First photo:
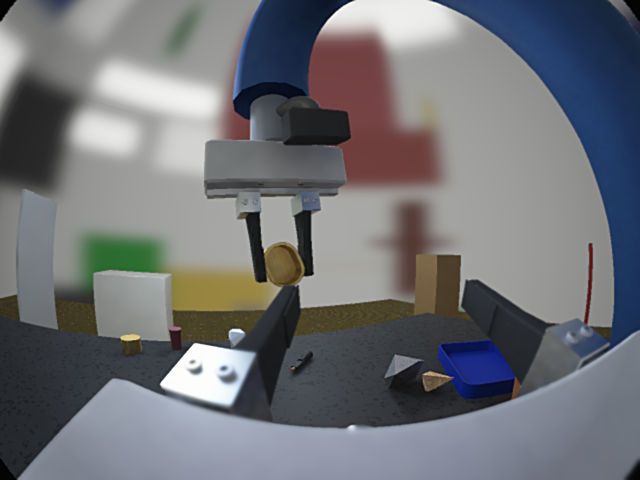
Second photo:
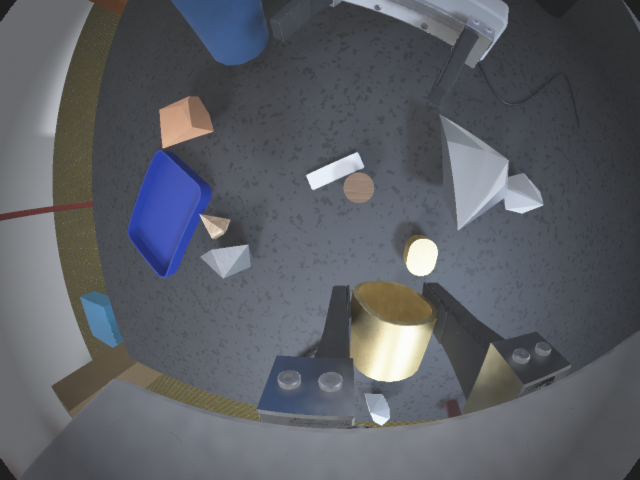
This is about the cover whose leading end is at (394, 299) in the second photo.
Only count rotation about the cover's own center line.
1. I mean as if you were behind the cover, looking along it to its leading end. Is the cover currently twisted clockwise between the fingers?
Yes
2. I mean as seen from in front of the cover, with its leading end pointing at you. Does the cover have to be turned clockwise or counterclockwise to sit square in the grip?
Clockwise
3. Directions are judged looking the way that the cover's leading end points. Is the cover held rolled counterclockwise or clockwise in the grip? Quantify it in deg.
19° clockwise
